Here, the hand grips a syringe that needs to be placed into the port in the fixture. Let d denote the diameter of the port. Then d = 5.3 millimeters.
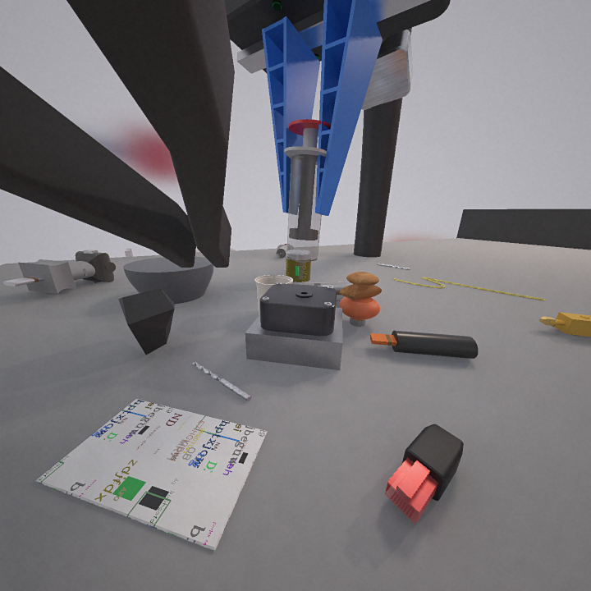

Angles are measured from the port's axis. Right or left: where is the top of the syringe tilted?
right
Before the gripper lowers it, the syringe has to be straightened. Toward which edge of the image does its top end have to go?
Left
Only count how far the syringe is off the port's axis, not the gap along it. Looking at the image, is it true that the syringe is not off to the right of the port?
Yes
